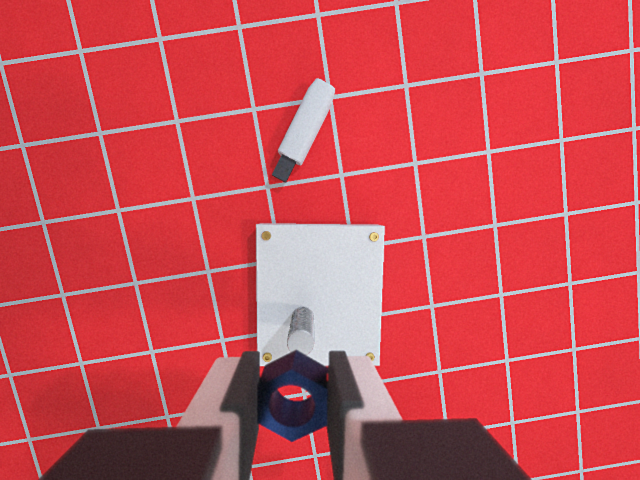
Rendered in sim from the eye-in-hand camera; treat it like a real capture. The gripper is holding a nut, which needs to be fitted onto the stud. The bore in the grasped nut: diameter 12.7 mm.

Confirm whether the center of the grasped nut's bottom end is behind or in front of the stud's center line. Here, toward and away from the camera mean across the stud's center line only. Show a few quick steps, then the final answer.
Leading end at (296, 382), stud at (300, 343)
Gap along the axis ≈ 31.4 mm
Pushed straight on, it lands at (300, 336)
Its miss has a component of 7.4 px toward the viewer
Scale that way ≈ 2.28 px/mm
Offset = 7.4 / 2.28 = 3.2 mm
Answer: in front

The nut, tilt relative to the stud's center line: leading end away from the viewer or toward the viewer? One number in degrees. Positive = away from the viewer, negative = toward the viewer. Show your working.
If it were straight, the nut would be seen about 33° from end-on
It's seen about 37° from end-on
Its back end leans 37 - 33 = 4° away from the viewer, so its leading end points toward the viewer
Answer: -4

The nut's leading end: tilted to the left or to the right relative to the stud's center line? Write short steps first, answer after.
Leading end at (296, 382)
10 mm back along its center line: (291, 406)
If it were straight, that would be at (294, 404)
The difference has a component of 2.3 px to the left
At about 3.67 px/mm, that's 2.3 / 3.67 = 0.6 mm
Its back end leans asin(0.6 / 10) = 3° that way, so its leading end points to the right
Answer: right

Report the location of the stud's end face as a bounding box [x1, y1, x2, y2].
[287, 330, 314, 356]

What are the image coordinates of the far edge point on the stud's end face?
(299, 356)

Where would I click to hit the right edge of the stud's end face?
(314, 344)

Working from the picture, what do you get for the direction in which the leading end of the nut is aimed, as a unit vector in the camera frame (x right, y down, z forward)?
[0.04, -0.16, 0.99]

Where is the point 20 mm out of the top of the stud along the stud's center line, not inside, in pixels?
(298, 370)

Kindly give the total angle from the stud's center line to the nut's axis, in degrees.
5
